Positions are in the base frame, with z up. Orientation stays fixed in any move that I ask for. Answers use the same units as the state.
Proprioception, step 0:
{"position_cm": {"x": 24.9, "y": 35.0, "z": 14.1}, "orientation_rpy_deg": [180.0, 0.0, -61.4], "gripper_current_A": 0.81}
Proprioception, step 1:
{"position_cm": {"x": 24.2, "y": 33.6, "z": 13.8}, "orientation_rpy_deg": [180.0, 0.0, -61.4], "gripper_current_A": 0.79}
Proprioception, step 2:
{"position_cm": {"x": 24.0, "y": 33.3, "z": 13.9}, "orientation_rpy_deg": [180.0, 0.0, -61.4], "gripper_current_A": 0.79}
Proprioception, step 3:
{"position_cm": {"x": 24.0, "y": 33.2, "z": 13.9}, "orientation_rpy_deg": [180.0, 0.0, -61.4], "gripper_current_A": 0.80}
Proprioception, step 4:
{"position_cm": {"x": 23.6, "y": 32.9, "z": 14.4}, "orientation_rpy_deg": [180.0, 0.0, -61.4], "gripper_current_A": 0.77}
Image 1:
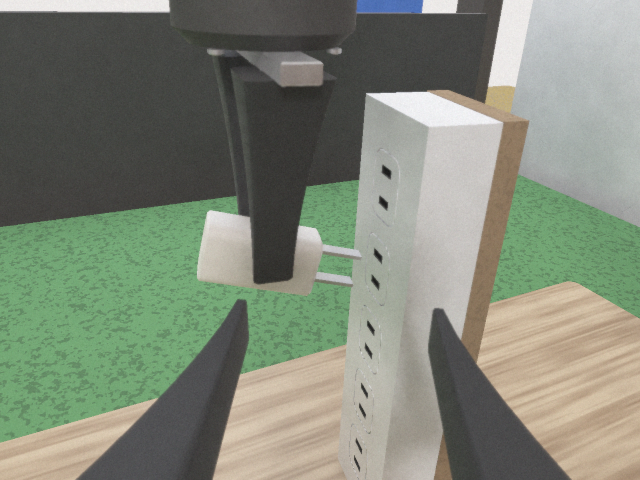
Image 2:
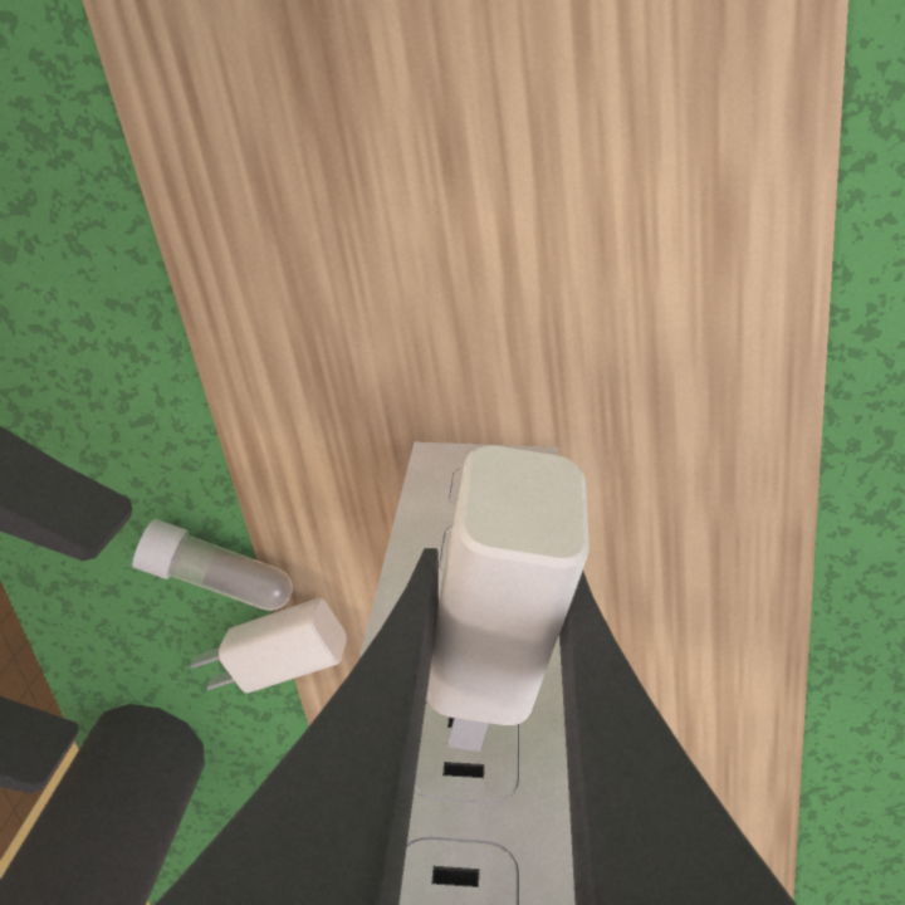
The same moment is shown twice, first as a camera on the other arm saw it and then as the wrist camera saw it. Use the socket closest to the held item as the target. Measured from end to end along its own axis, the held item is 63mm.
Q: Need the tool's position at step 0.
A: {"x": 24.9, "y": 35.0, "z": 14.1}
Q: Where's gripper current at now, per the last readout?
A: 0.77 A
